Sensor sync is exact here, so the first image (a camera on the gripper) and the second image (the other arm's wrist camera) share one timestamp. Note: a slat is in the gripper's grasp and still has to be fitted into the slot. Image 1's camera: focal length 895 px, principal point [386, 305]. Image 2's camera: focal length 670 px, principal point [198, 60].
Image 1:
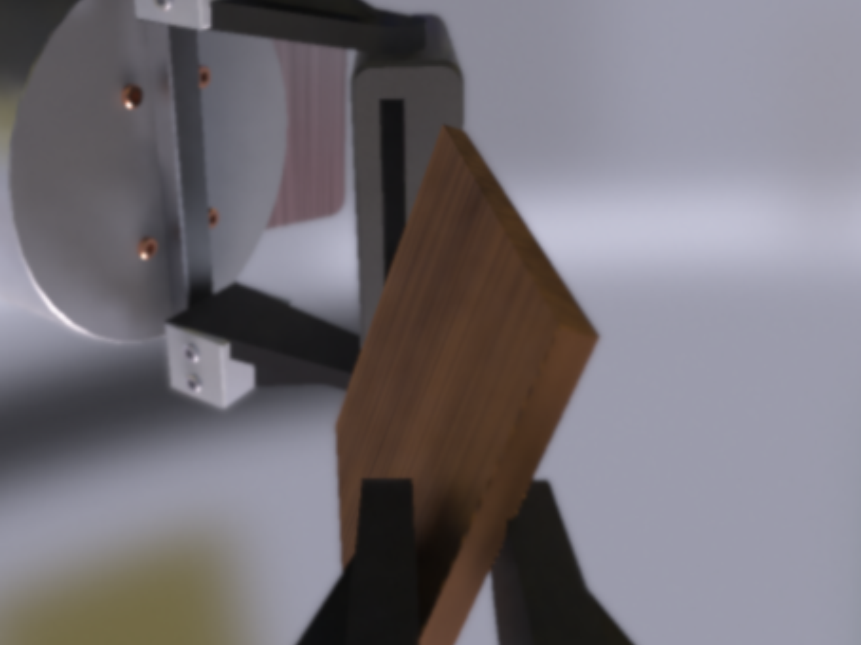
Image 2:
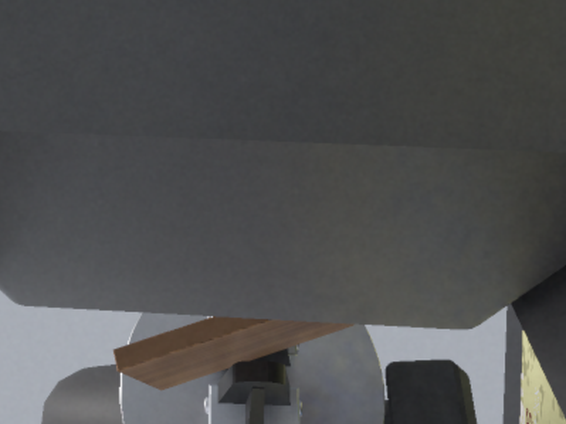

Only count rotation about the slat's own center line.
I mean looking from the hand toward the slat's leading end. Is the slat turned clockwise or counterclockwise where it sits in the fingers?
clockwise
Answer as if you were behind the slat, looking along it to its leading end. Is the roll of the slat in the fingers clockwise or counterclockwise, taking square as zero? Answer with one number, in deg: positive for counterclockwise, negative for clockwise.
-19
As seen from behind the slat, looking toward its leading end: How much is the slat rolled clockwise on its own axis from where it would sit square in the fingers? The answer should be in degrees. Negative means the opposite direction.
19
